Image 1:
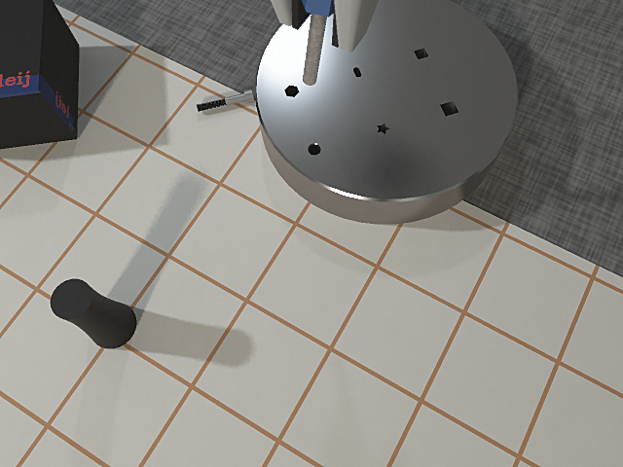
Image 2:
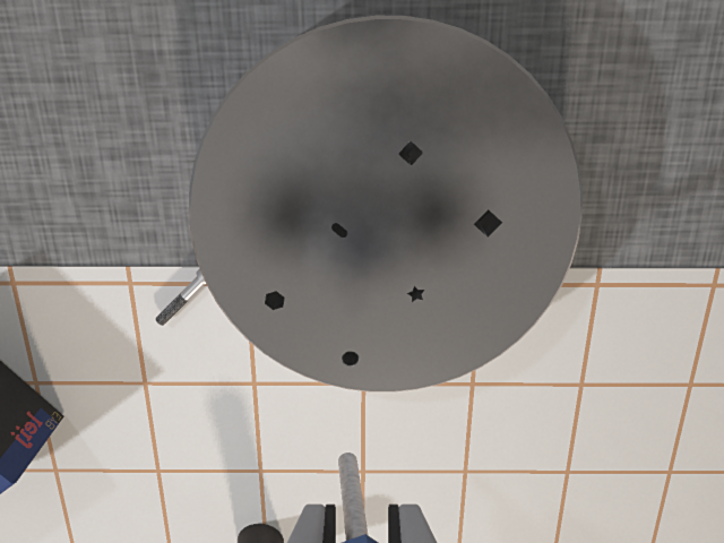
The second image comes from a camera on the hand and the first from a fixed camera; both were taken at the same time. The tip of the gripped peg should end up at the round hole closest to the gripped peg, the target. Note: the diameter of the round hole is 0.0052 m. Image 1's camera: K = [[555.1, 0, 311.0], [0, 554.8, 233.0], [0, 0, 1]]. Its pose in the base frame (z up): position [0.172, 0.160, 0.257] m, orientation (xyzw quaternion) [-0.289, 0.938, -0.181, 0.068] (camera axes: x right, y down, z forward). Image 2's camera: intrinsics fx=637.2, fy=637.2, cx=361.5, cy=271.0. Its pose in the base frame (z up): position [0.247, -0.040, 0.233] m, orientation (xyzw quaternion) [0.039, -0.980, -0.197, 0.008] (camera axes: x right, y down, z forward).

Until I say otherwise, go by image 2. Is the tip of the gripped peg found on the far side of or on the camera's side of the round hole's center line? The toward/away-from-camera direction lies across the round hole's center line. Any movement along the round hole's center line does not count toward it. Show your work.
Image 2: tip at (347, 460), round hole at (350, 358)
Image 1: tip at (309, 79), round hole at (314, 149)
Let g be the gap along the axis, d the offset away from image 2's camera, and s the offset to the right in image 2
s ≈ 0.1 mm
In image 2 it looks 25.2 mm out along the axis: 0.51 g + 0.86 d = 25.2
In image 1 it looks 23.0 mm out along the axis: 0.51 g - 0.71 d - 0.48 s = 23.0
Solving: g = 47.1 mm, d = 1.4 mm
=> Far side
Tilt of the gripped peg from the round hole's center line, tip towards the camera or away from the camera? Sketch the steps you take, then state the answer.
Tip at (347, 460)
20 mm back along its center line: (354, 514)
If it were straight, that would be at (345, 520)
The difference has a component of 6.3 px towards the camera
At about 3.52 px/mm, that's 6.3 / 3.52 = 1.8 mm
Its rear end leans asin(1.8 / 20) = 5° that way, so its tip points away from the camera
=> Away
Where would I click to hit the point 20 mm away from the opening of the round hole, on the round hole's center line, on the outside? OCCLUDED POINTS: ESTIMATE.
(349, 394)
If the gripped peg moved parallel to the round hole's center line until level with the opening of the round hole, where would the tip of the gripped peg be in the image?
(350, 363)
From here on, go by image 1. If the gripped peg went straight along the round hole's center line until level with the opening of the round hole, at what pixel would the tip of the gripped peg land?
(312, 152)
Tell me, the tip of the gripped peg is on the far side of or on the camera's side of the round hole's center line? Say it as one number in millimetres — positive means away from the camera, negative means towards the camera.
-1.3
